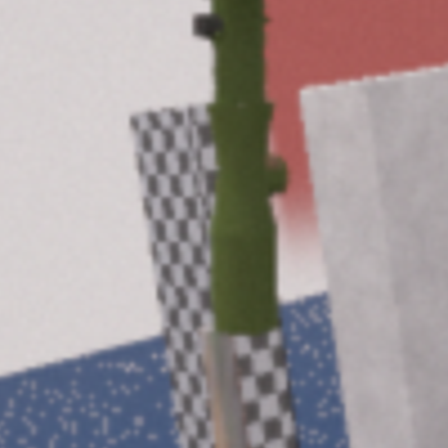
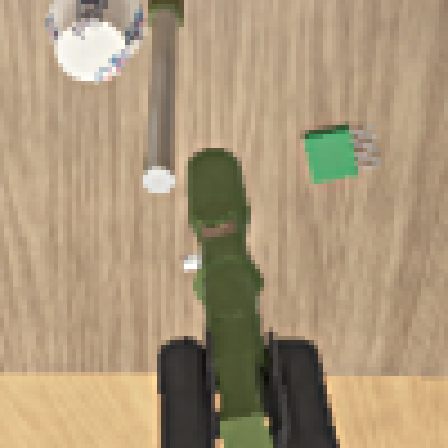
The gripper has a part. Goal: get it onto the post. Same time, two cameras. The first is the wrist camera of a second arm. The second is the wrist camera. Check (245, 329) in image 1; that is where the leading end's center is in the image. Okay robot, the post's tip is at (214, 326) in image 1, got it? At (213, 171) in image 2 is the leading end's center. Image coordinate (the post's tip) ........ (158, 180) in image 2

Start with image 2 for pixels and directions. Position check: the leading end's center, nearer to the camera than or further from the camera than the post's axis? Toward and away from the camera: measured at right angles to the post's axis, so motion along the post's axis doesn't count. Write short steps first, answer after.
Image 2: leading end at (213, 171), post at (158, 180)
Image 1: leading end at (245, 329), post at (214, 326)
Let g be the gap along the axis, d the offset away from image 2's camera, and s the offset to the right in image 2
s ≈ 9.7 mm
In image 2 it looks -2.1 mm out along the axis: 0.6 g + 0.8 d - 0.04 s = -2.1
In image 1 it looks -1.0 mm out along the axis: 0.98 g - 0.04 d - 0.18 s = -1.0
Solving: g = 0.7 mm, d = -2.6 mm
Answer: nearer
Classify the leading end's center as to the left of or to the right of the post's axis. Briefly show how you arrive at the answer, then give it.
Leading end at (213, 171), post at (158, 180)
Gap along the axis ≈ 0.7 mm
Pushed straight on, it lands at (213, 169)
Its miss has a component of 55.1 px to the right
Scale that way ≈ 5.69 px/mm
Offset = 55.1 / 5.69 = 9.7 mm
Answer: right
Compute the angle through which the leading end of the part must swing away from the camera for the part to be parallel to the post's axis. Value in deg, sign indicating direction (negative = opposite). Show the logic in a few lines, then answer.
If it were straight, the part would be seen about 36° from end-on
It's seen about 30° from end-on
Its back end leans 36 - 30 = 6° nearer to the camera, so its leading end points further from the camera
Answer: -6
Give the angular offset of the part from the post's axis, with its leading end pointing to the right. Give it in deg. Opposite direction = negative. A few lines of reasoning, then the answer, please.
Leading end at (213, 171)
50 mm back along its center line: (237, 357)
If it were straight, that would be at (218, 387)
The difference has a component of 16.9 px to the right
At about 7.33 px/mm, that's 16.9 / 7.33 = 2.3 mm
Its back end leans asin(2.3 / 50) = 3° that way, so its leading end points to the left
Answer: -3
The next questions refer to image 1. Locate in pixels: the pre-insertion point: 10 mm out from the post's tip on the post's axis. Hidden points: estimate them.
(205, 264)
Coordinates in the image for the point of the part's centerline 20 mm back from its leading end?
(242, 196)
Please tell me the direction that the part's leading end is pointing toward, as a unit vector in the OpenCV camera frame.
[0.04, 0.99, 0.12]
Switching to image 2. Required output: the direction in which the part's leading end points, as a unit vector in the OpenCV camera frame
[0.00, -0.65, 0.76]
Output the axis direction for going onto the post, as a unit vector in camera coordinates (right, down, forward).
[0.04, -0.73, 0.68]
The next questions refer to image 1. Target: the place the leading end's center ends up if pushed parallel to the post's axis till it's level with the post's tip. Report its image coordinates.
(246, 333)
